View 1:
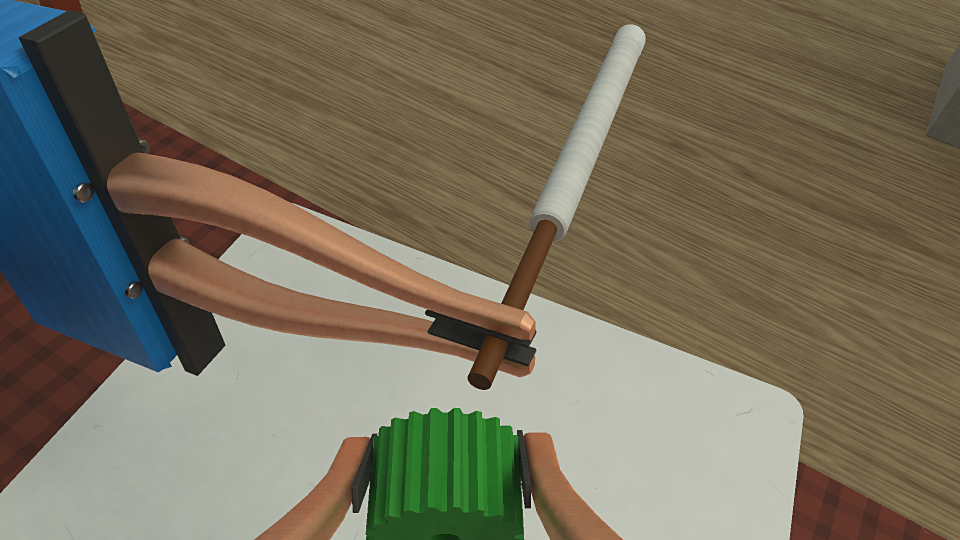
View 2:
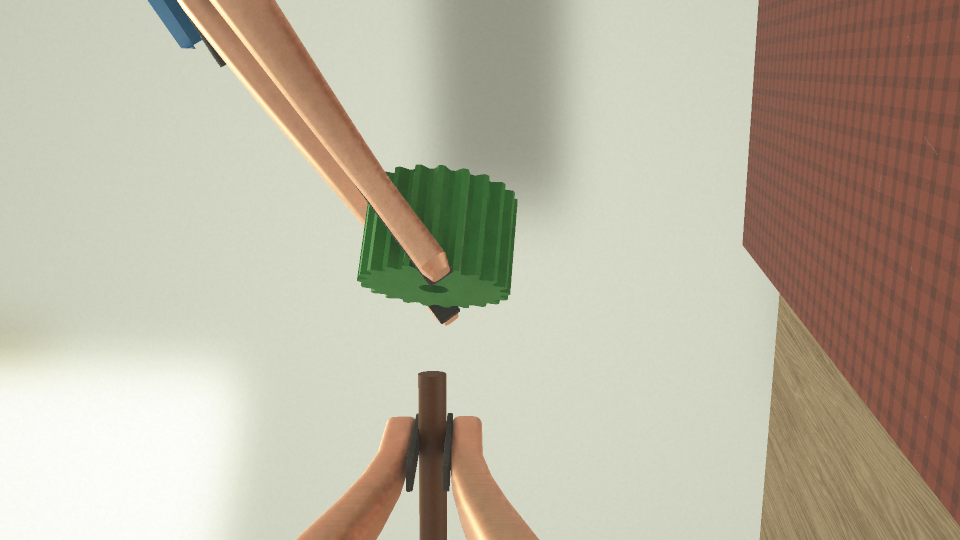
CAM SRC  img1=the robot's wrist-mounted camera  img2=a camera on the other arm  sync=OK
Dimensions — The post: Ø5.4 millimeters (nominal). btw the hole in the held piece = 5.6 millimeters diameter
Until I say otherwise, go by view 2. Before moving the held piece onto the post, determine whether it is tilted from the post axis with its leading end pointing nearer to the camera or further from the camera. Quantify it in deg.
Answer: nearer, 20 degrees

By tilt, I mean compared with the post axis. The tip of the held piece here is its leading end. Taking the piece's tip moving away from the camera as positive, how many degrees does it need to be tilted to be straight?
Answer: 20°

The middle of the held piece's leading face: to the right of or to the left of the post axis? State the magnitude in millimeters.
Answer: right, 0.4 mm

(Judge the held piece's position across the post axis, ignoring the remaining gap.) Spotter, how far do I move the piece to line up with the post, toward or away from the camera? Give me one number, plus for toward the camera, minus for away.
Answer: -1.1 mm

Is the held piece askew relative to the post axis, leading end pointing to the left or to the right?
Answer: left
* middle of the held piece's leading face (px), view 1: [446, 444]
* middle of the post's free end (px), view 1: [479, 381]
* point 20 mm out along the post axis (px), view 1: [444, 460]
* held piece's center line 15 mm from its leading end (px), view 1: [445, 519]
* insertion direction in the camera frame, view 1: [0.34, -0.66, 0.67]
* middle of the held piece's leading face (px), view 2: [433, 288]
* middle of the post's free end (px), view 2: [432, 373]
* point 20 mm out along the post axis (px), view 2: [431, 268]
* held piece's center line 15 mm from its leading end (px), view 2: [442, 214]
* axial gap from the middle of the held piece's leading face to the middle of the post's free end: 16.3 mm
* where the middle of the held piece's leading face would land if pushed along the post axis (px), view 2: [434, 374]
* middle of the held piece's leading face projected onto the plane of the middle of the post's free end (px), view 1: [474, 381]

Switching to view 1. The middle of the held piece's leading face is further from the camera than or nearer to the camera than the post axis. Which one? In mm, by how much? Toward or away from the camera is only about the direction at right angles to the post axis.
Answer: further, 0.7 mm

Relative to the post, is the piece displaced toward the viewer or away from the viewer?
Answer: Away from the viewer
